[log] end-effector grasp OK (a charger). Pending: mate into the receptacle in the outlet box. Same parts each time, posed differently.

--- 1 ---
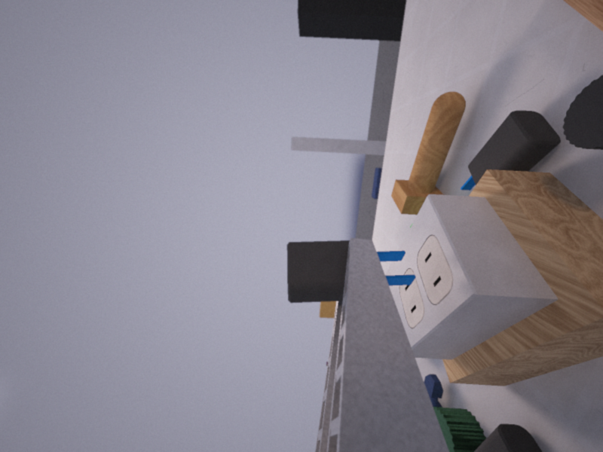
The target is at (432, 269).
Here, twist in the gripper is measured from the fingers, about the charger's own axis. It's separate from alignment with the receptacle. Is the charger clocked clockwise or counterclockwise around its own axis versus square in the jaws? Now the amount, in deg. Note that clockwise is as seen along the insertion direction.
0 deg
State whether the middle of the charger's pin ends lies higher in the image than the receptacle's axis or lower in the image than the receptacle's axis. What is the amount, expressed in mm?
0 mm
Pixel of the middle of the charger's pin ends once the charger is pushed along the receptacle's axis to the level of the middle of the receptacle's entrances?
(432, 268)
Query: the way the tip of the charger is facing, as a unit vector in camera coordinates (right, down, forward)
[1.00, -0.03, 0.04]

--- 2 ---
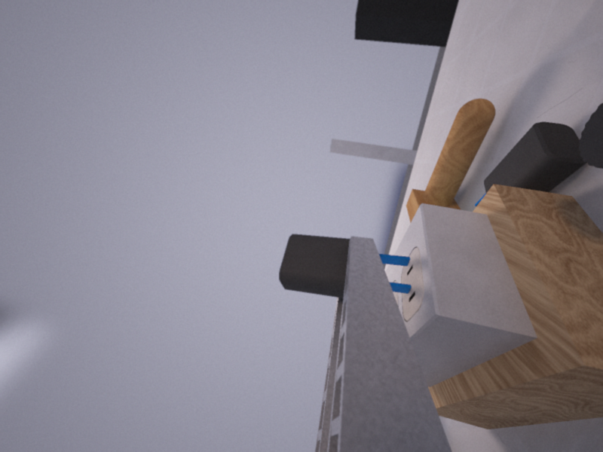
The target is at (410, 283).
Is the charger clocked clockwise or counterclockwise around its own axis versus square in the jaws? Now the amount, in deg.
Clockwise, 9 deg
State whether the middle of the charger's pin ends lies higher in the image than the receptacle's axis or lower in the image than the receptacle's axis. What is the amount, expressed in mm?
Higher, 3 mm
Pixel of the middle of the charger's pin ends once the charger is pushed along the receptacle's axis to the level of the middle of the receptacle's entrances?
(411, 275)
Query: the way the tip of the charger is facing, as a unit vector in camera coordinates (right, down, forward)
[0.96, 0.07, -0.26]

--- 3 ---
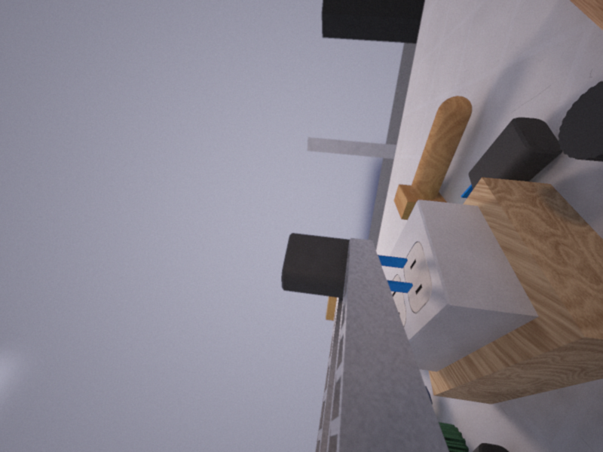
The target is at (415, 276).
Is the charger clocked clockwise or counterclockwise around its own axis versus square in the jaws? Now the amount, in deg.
0 deg
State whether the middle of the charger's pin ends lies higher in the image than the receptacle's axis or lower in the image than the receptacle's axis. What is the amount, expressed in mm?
0 mm
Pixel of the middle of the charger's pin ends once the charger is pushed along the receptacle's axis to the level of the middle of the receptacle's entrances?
(415, 276)
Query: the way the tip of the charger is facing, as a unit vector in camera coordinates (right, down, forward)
[0.99, 0.11, -0.06]

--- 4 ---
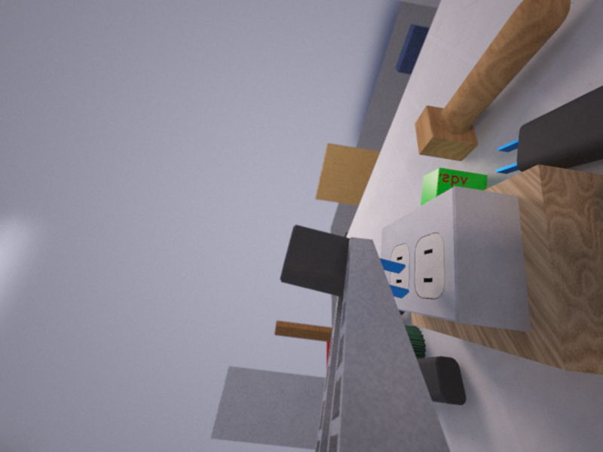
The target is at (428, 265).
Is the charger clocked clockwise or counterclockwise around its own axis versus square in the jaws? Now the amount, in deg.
Clockwise, 1 deg
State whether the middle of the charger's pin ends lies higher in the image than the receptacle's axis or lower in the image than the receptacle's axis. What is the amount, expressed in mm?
Lower, 8 mm
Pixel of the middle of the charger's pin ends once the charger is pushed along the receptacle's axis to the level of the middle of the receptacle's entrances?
(424, 284)
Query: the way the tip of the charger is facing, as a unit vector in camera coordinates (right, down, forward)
[0.97, 0.25, 0.02]

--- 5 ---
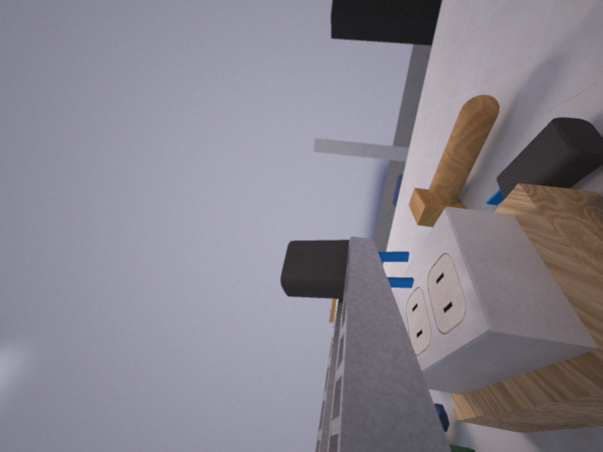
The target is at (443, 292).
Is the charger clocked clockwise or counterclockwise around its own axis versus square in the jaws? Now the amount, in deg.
Clockwise, 2 deg
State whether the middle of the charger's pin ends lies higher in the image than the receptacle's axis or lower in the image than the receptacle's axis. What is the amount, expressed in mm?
Higher, 7 mm
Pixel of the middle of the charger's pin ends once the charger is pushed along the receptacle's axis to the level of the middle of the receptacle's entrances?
(439, 273)
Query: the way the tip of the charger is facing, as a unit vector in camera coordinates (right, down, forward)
[0.97, -0.03, -0.26]

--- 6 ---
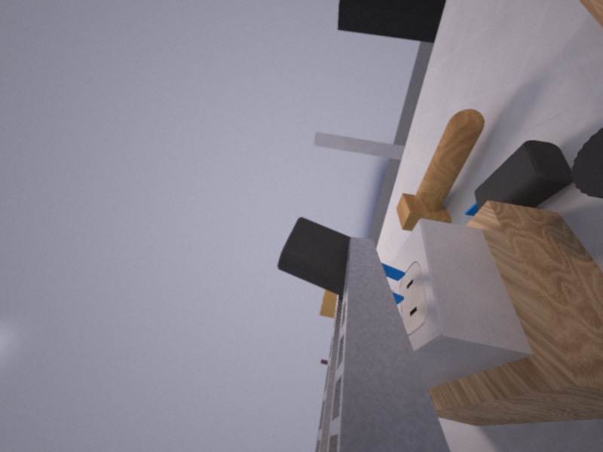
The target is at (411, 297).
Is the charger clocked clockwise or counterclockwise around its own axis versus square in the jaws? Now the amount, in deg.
Counterclockwise, 1 deg
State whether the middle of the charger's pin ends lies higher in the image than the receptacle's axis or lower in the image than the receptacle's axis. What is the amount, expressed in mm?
Higher, 3 mm
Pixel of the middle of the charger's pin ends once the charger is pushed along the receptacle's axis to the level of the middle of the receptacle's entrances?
(410, 290)
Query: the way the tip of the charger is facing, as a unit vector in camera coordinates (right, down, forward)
[0.92, 0.38, -0.06]

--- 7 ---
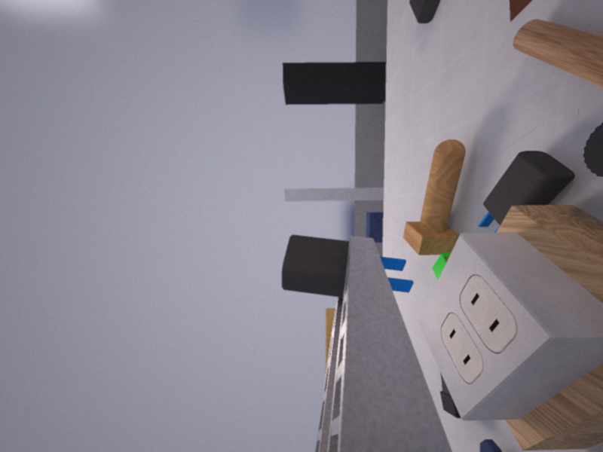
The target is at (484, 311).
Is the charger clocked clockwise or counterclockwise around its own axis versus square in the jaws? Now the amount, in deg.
Counterclockwise, 12 deg
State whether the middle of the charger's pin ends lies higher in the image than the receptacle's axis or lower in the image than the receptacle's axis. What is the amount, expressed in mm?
Higher, 16 mm
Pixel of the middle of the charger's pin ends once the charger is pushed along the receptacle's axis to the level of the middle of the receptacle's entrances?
(474, 274)
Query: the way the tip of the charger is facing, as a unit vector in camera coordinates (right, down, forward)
[0.99, 0.11, -0.06]

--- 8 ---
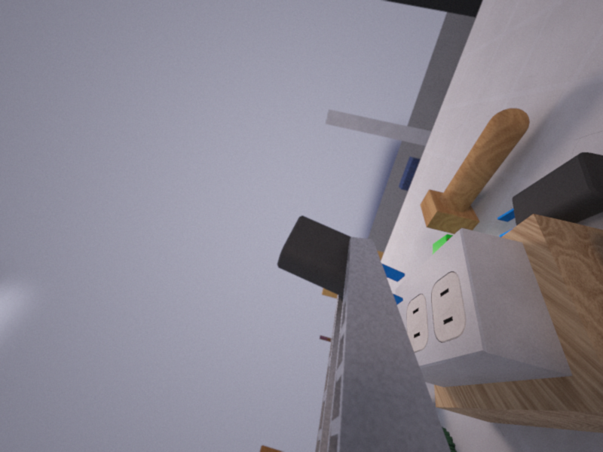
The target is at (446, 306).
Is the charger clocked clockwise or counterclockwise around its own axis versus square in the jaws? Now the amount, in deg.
0 deg
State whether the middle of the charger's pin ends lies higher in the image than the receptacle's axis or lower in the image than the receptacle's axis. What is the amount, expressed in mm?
Higher, 2 mm
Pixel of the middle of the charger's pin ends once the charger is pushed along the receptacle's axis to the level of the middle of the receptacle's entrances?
(448, 302)
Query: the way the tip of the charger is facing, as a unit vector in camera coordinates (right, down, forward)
[0.91, 0.40, -0.06]
